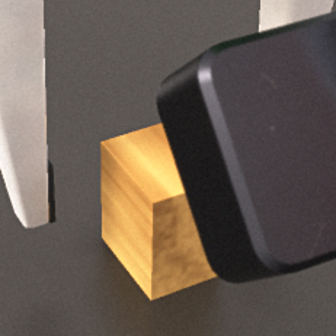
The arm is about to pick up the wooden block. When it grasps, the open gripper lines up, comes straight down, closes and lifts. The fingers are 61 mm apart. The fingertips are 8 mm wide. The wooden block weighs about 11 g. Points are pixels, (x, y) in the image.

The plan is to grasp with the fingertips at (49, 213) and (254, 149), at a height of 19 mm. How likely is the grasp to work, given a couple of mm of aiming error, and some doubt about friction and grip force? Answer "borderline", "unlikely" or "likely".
likely
